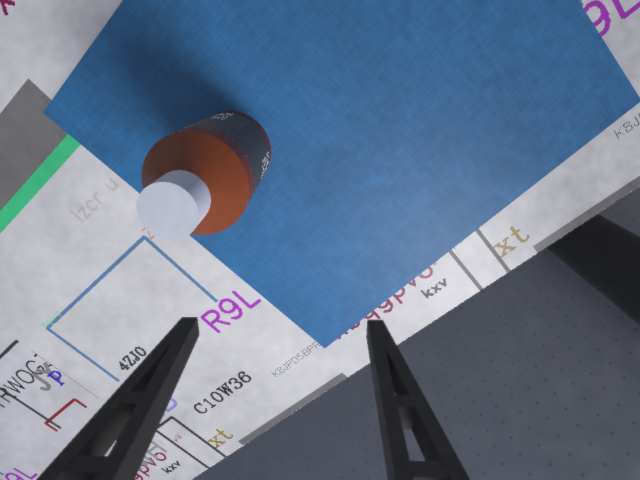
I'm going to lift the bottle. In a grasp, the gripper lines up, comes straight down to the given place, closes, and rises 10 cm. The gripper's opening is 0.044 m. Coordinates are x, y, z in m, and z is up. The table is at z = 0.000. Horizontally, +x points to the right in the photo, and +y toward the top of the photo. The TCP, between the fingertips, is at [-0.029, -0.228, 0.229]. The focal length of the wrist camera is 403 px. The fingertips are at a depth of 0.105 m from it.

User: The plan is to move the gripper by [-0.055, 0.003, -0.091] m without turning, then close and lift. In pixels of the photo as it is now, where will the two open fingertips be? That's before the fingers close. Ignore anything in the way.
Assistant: [136, 203] and [230, 204]

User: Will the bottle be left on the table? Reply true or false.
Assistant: false

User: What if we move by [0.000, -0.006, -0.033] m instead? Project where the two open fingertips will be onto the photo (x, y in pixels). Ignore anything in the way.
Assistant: [228, 282] and [356, 283]

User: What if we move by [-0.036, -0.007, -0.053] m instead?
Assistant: [147, 260] and [260, 262]
